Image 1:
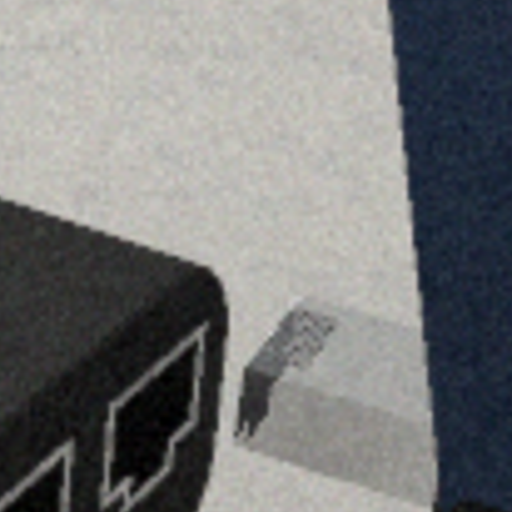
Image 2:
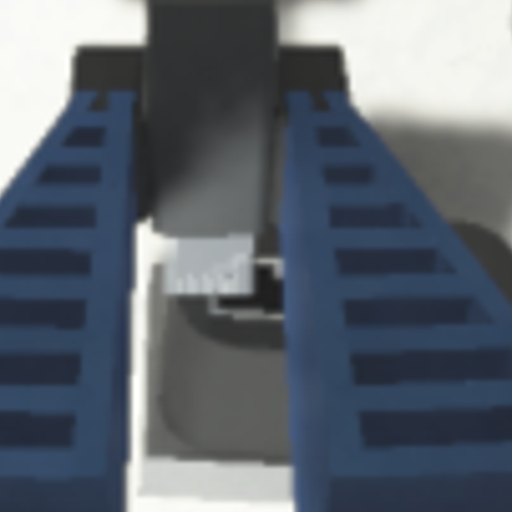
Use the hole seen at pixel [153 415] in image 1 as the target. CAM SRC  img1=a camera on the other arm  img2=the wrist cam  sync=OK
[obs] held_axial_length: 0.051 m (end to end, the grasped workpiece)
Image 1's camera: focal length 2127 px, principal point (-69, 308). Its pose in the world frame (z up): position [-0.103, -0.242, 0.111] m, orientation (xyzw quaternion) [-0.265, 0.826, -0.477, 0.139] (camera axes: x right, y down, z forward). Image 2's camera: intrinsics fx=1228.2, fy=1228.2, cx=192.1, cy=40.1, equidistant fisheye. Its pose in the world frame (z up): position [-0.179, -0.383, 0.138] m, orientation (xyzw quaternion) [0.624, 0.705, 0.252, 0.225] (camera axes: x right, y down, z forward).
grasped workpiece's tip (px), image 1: (265, 368)
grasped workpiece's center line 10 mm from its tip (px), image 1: (398, 408)
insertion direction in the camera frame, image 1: [-0.82, -0.30, 0.48]
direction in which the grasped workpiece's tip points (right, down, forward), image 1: [-0.88, -0.28, 0.38]
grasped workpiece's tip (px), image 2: (207, 277)
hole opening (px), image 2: (257, 293)
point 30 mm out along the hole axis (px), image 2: (295, 144)
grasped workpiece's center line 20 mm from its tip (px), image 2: (208, 174)
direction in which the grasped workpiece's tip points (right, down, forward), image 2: [0.00, 0.79, 0.62]
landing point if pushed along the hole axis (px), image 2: (202, 299)
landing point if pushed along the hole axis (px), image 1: (208, 347)
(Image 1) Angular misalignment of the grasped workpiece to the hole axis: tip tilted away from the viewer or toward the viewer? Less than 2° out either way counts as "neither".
toward
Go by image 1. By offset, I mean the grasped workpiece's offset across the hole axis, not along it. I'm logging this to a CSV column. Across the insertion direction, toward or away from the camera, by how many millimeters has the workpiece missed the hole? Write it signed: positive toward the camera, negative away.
-5.4
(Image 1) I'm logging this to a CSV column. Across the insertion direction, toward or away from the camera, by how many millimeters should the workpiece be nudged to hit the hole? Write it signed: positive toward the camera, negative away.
5.4
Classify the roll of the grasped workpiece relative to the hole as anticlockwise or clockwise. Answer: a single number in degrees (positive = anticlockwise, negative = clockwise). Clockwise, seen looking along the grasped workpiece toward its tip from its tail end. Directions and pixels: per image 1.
0.0
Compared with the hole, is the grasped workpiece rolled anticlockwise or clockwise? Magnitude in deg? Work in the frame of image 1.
0.0°
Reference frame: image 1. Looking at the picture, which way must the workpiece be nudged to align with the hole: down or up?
Down
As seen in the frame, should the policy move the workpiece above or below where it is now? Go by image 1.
Below
